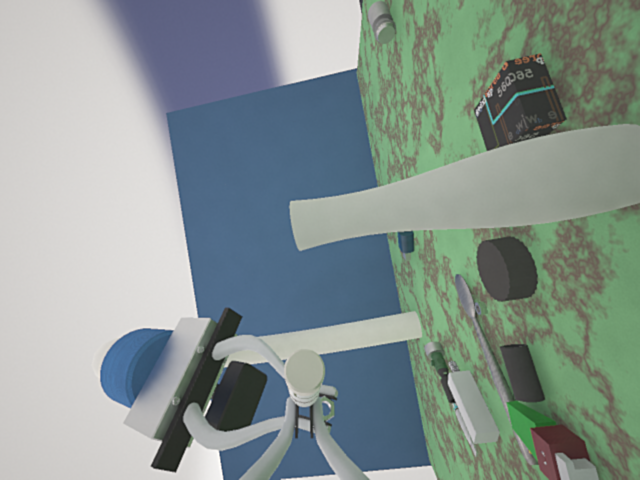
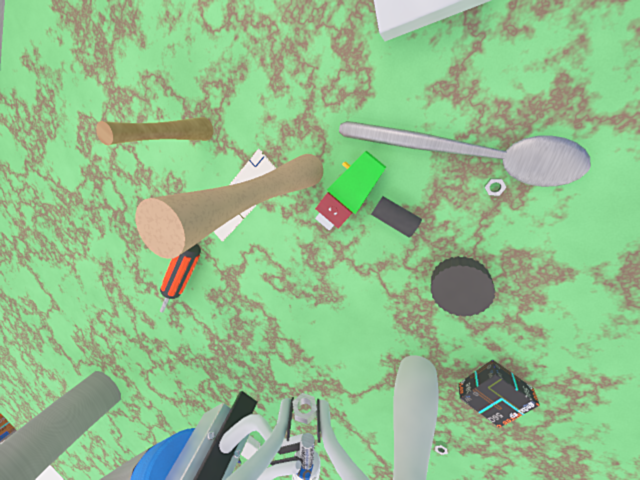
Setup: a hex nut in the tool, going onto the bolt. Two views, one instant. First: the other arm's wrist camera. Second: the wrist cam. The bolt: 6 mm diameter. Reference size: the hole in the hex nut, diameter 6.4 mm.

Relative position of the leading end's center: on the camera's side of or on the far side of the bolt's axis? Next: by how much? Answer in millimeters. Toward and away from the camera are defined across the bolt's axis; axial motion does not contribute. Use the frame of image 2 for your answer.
far side, 11 mm
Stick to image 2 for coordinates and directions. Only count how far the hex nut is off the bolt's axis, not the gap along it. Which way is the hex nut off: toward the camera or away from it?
Away from the camera, 11 mm.
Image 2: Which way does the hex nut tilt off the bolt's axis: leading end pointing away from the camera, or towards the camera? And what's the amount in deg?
away, 1 deg
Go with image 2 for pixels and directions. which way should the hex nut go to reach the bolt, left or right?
right
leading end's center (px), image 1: (324, 408)
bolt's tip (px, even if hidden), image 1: (304, 397)
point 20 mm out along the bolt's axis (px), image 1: (304, 402)
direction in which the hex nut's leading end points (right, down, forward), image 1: [0.05, -0.62, -0.79]
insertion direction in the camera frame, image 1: [0.01, -0.58, -0.81]
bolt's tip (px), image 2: (307, 440)
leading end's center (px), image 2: (305, 411)
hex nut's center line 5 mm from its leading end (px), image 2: (304, 405)
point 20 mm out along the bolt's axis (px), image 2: (309, 417)
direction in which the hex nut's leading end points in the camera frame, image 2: [0.03, 0.81, 0.58]
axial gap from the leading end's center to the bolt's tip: 1 mm
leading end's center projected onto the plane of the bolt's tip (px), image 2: (305, 412)
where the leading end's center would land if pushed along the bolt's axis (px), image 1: (324, 408)
